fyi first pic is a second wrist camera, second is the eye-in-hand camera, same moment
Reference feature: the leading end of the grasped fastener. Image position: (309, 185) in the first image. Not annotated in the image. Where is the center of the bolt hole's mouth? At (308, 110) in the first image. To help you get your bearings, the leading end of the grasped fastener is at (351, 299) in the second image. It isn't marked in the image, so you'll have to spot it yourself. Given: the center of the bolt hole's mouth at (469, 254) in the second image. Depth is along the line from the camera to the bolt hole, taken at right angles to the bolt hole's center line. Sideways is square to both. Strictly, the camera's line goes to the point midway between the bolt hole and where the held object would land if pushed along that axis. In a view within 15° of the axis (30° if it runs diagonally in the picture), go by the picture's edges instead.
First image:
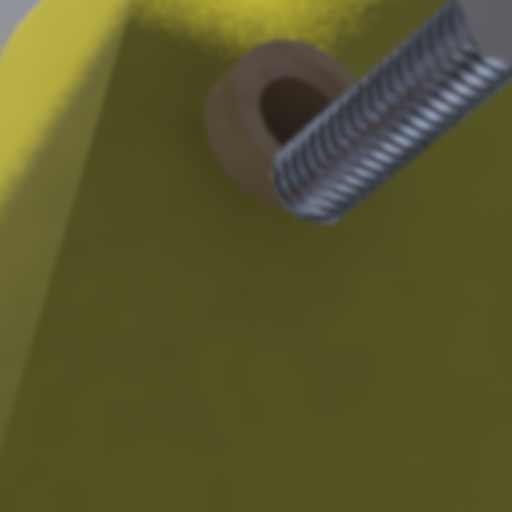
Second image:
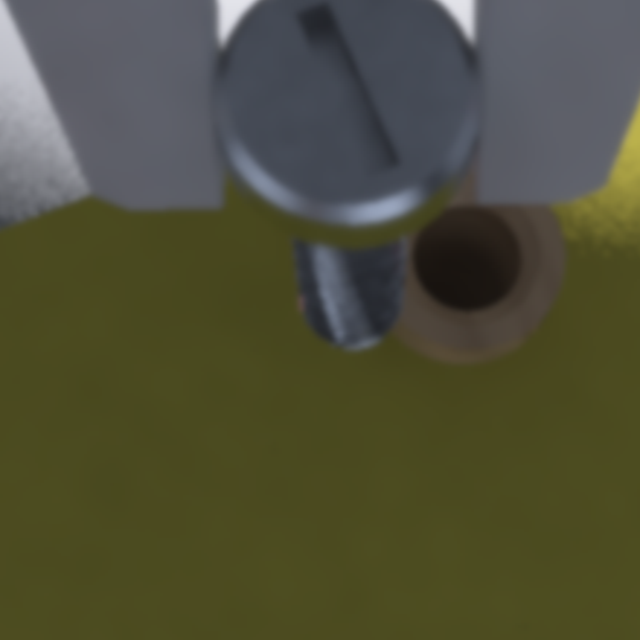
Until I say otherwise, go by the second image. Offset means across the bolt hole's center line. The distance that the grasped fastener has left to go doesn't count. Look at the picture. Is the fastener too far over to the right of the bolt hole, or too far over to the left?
left
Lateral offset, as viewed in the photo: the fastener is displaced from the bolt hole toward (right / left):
Left
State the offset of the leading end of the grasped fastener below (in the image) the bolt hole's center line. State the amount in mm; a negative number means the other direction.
3.3
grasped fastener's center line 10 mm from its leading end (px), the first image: (390, 117)
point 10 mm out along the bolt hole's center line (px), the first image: (392, 36)
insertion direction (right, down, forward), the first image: [-0.65, 0.47, 0.60]
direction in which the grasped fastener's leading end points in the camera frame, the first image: [-0.62, 0.44, 0.65]
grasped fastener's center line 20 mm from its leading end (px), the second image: (350, 208)
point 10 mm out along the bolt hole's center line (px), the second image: (489, 210)
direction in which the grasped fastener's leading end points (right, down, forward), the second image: [-0.04, 0.19, 0.98]
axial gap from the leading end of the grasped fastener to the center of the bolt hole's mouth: 2.0 mm
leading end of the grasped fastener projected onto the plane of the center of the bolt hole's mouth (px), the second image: (349, 306)
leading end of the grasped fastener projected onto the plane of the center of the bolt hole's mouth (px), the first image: (292, 199)
